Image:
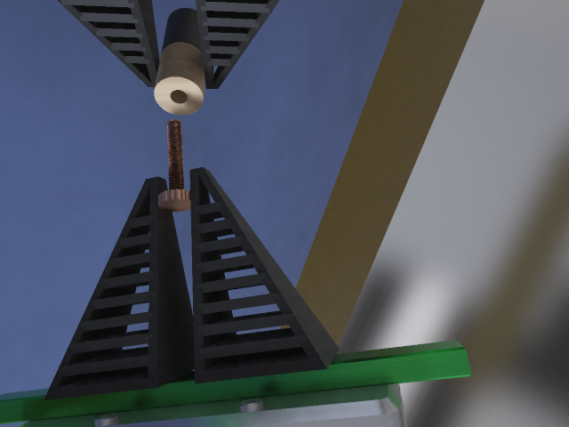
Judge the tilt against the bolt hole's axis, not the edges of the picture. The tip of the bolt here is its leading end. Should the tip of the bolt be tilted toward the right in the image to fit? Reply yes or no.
yes
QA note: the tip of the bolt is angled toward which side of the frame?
Left
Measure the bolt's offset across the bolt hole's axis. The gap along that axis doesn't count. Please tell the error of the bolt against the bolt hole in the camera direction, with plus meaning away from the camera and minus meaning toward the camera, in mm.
+1.0 mm
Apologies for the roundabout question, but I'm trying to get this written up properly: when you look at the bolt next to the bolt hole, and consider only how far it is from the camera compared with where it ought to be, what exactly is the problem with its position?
It's too far from the camera
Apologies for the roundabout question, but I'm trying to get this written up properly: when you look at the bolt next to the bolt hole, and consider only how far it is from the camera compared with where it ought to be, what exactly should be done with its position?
Move it closer to the camera
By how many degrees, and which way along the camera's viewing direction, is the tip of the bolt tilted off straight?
16° toward the camera
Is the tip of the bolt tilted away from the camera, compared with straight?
No
